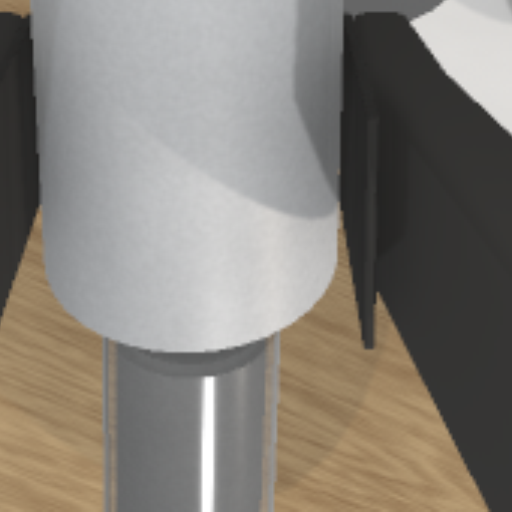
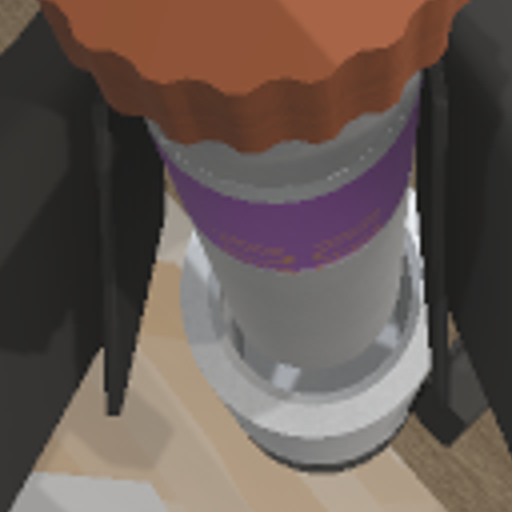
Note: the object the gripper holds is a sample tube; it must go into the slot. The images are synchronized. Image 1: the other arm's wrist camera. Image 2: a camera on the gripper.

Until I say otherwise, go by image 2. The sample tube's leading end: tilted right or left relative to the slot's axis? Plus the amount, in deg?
right, 1°

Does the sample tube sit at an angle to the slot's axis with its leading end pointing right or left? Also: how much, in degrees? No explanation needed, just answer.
right, 1°

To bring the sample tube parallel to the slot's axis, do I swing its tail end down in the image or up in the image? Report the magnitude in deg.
down, 1°

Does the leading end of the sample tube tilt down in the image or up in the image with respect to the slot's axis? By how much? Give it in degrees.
down, 1°

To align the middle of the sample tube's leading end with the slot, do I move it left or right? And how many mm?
0 mm
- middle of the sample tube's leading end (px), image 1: [192, 304]
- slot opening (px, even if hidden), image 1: [191, 244]
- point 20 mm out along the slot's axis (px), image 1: [193, 377]
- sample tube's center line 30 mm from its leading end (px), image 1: [189, 495]
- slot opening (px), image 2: [315, 284]
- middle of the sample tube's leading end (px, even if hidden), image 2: [313, 273]
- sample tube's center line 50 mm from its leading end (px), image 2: [298, 178]
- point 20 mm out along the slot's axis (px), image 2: [312, 258]
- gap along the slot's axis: 9 mm
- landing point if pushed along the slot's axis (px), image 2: [314, 285]
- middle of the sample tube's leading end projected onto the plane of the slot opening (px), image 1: [191, 243]
